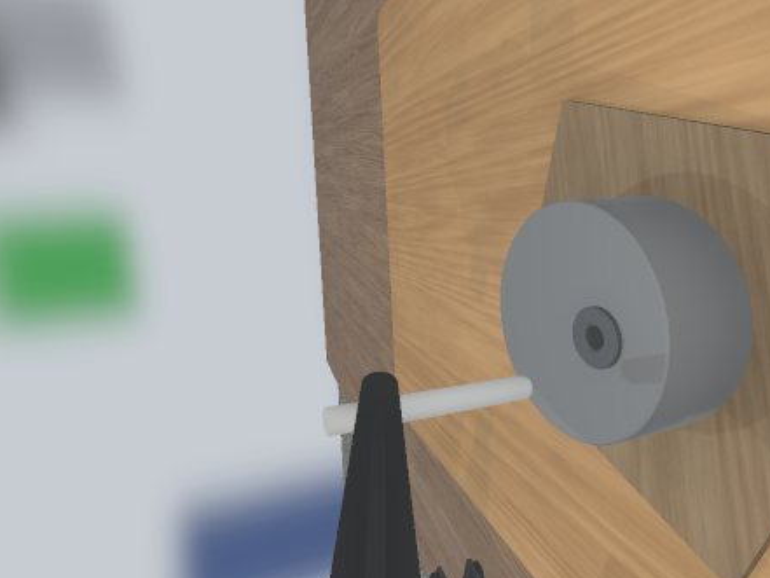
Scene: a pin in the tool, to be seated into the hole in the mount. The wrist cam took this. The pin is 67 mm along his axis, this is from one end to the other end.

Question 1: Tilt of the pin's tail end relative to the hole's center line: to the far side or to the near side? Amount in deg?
near side, 7°
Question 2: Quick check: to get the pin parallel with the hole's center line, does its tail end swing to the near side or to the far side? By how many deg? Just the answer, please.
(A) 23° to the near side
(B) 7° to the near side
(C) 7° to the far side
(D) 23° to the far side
C
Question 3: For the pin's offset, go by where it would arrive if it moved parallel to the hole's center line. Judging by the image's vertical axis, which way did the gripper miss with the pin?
Down
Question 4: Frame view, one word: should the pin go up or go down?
up
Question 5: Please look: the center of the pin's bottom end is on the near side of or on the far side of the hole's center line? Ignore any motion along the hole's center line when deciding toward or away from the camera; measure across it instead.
far side
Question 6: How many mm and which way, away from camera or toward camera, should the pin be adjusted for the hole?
4.7 mm toward the camera.
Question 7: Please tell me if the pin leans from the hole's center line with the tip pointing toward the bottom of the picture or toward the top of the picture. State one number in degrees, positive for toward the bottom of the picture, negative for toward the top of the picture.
+1
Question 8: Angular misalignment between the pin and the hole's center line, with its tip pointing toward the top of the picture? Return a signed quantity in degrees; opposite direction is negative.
-1
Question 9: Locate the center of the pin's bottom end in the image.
[529, 386]
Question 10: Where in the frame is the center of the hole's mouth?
[592, 338]
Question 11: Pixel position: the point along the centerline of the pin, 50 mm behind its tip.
[386, 411]
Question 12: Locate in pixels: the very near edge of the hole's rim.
[601, 336]
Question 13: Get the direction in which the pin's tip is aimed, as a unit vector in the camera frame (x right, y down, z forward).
[0.90, -0.05, 0.43]
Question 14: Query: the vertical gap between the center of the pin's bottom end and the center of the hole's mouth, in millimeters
24.8 mm
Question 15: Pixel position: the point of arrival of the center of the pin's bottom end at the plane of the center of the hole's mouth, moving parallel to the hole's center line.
[592, 373]
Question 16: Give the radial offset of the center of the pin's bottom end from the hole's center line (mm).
12.3 mm
